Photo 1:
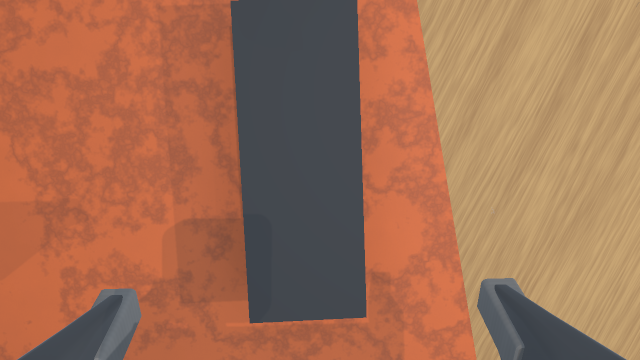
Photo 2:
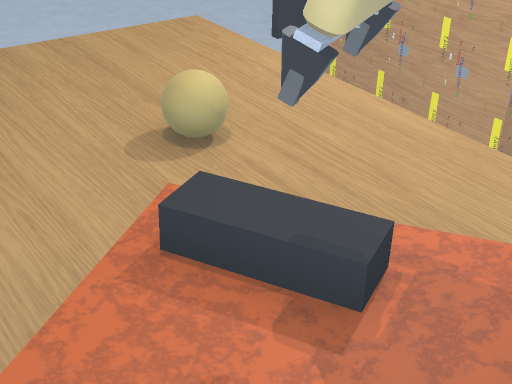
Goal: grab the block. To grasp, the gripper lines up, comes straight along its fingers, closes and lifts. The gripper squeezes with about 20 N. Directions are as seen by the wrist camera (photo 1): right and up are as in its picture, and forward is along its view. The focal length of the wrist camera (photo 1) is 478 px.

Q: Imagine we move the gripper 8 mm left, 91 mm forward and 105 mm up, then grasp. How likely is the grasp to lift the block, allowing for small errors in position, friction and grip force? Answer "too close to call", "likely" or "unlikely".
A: unlikely
